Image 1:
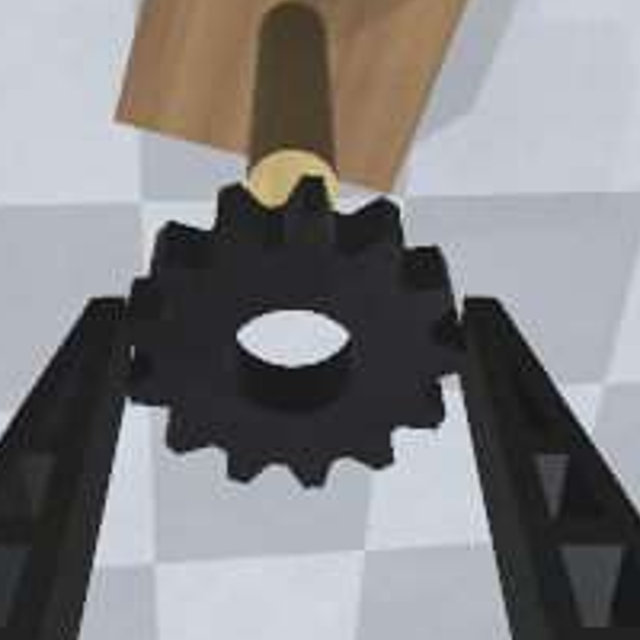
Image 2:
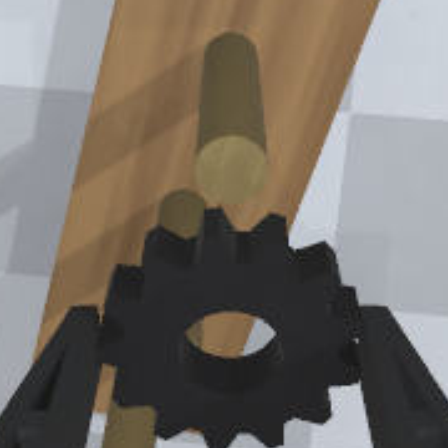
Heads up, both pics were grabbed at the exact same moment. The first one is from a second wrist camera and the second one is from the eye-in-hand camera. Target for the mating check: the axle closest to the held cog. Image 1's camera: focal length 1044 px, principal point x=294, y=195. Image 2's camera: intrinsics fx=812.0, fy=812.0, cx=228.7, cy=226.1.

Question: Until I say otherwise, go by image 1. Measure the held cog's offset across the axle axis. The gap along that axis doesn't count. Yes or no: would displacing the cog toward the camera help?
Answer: No
